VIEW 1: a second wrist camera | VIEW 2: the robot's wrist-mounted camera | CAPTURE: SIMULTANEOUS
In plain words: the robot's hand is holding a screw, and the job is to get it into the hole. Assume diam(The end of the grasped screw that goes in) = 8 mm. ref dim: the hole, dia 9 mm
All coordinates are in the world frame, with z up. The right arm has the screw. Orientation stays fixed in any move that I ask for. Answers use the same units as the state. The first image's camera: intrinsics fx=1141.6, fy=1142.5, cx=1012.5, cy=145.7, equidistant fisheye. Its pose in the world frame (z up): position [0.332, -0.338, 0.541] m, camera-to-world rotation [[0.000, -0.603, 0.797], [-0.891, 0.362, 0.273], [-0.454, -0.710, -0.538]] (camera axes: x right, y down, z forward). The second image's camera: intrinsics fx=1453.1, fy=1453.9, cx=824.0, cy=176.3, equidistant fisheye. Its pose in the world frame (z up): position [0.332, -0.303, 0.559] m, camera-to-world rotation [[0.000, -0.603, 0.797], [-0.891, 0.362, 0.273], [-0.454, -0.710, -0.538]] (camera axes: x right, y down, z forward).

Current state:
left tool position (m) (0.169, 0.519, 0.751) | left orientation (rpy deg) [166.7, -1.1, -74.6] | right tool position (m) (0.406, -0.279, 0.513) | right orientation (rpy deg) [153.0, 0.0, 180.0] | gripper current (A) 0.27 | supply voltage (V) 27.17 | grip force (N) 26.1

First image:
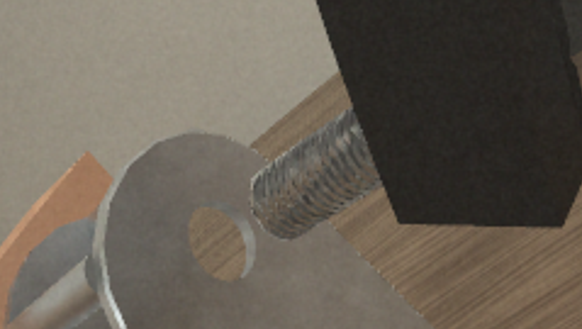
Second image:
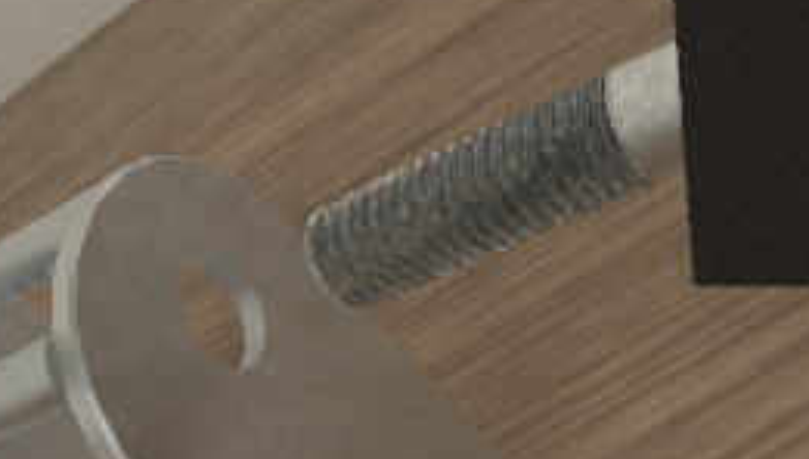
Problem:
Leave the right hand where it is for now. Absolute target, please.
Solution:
(0.406, -0.279, 0.513)
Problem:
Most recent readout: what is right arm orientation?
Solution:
[153.0, 0.0, 180.0]
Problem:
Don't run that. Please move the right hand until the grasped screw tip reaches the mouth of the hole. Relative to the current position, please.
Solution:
(0.000, 0.012, 0.000)
